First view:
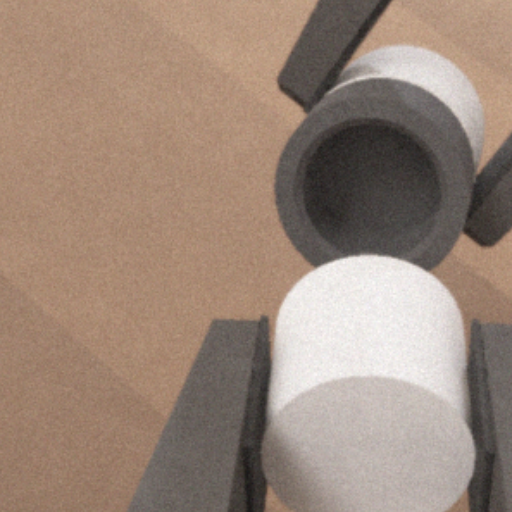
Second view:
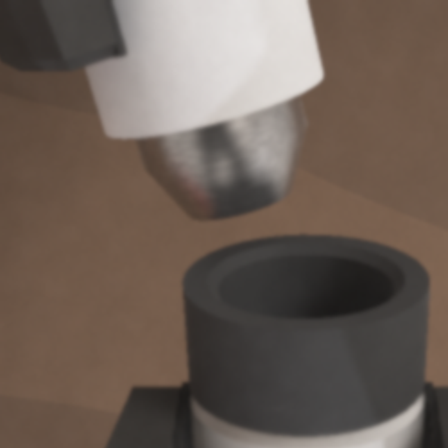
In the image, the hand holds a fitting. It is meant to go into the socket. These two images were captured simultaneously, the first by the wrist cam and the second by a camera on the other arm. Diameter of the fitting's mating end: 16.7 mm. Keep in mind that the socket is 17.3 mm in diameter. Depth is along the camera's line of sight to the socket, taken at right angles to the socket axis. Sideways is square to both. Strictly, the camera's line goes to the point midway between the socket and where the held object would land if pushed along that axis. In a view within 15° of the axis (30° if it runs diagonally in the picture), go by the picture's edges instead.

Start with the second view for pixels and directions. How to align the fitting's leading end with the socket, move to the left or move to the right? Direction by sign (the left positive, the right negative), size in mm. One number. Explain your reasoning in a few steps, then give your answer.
Tip at (240, 201), socket at (306, 278)
Gap along the axis ≈ 5.1 mm
Pushed straight in, it lands at (241, 249)
Its miss has a component of 63.6 px to the left
Scale that way ≈ 9.99 px/mm
Offset = 63.6 / 9.99 = 6.4 mm
Answer: -6.4

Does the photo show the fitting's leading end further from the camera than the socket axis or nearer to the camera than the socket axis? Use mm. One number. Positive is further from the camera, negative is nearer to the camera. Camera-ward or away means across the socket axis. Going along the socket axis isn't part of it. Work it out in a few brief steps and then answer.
The second view: tip at (240, 201), socket at (306, 278)
The first view: tip at (370, 289), socket at (370, 196)
Let g be the gap along the axis, d the offset away from the second view's camera, and s the offset to the right in the second view
s ≈ -6.4 mm
In the second view it looks 7.6 mm out along the axis: 0.92 g + 0.38 d + 0.01 s = 7.6
In the first view it looks 10.0 mm out along the axis: 0.33 g + 0.93 d - 0.15 s = 10.0
Solving: g = 5.1 mm, d = 7.9 mm
Answer: 7.9

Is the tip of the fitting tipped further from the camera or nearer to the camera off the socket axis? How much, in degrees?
5 degrees nearer

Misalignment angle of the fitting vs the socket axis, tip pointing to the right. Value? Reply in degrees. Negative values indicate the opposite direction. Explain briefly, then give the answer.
Tip at (240, 201)
10 mm back along its center line: (213, 101)
If it were straight, that would be at (236, 100)
The difference has a component of 23.2 px to the left
At about 10.38 px/mm, that's 23.2 / 10.38 = 2.2 mm
Its tail end leans asin(2.2 / 10) = 13° that way, so its tip points to the right
Answer: 13

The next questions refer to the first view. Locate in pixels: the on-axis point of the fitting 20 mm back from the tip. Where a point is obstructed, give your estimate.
(369, 390)

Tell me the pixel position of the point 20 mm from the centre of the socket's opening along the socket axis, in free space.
(342, 253)

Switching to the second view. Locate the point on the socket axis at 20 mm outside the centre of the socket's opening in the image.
(304, 65)

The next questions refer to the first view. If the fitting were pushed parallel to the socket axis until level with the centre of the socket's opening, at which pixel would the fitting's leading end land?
(376, 274)
